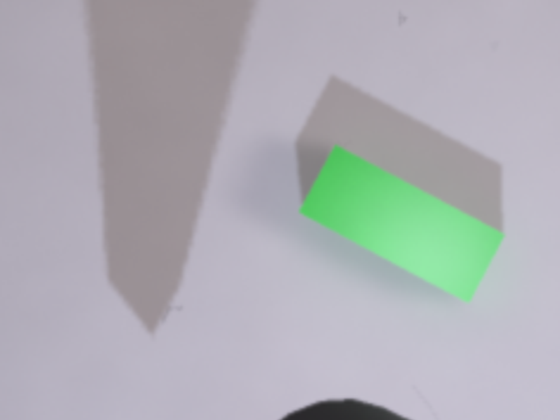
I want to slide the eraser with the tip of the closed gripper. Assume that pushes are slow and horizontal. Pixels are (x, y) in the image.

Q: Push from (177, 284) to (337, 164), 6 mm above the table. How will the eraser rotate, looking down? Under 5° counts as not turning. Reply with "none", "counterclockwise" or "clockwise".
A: clockwise
